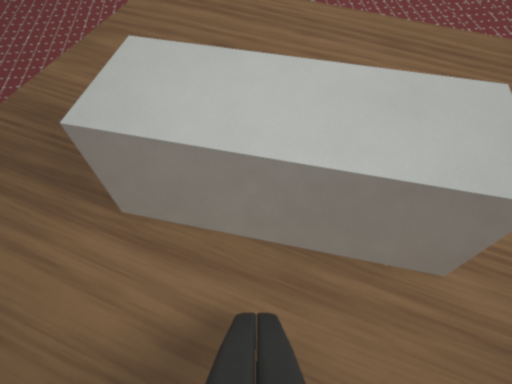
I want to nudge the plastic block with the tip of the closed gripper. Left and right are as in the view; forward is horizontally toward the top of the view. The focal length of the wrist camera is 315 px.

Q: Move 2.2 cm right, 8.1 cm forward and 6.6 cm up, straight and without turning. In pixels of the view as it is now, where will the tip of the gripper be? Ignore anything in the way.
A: [322, 22]

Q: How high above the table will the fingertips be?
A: 7.7 cm

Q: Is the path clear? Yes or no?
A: No

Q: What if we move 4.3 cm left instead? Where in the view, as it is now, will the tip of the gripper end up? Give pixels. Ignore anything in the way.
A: [140, 317]
